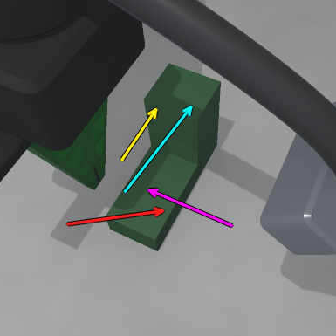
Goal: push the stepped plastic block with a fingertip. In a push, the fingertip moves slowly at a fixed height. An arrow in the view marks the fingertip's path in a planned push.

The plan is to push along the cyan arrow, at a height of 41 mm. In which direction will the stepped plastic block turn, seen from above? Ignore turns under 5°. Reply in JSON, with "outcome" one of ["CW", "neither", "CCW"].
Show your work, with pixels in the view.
The push goes from (125, 191) to (190, 107).
In the view, it goes mostly up.
The center of mass is at (174, 149). Projected to the push's height, it's at (172, 131).
The push's line passes through the center of mass.
Pushing up, through the center of mass, slides it with almost no turn.
Answer: {"outcome": "neither"}
